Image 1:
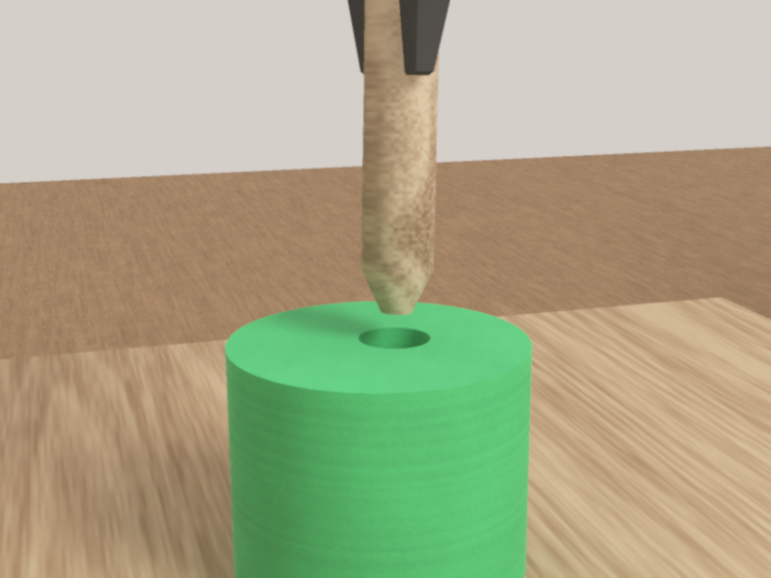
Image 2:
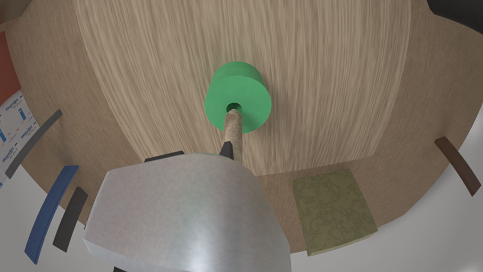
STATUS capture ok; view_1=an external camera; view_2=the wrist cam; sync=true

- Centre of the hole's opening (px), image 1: (394, 337)
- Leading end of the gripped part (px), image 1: (396, 312)
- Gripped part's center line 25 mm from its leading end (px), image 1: (398, 203)
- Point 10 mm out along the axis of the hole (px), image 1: (394, 296)
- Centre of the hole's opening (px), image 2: (234, 109)
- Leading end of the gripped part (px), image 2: (234, 111)
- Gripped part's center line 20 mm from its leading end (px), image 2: (233, 124)
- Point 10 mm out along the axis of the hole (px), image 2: (234, 114)
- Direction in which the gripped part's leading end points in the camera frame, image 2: [0.00, -0.70, 0.72]
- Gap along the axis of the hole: 0.7 cm
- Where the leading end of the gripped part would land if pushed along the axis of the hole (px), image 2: (234, 108)
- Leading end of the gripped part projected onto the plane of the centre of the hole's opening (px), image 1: (396, 339)

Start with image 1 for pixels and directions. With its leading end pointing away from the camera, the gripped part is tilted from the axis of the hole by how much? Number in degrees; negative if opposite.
-5

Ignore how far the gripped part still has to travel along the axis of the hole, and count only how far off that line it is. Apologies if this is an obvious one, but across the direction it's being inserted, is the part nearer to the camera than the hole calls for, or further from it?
nearer

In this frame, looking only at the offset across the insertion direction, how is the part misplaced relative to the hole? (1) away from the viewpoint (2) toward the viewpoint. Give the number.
2
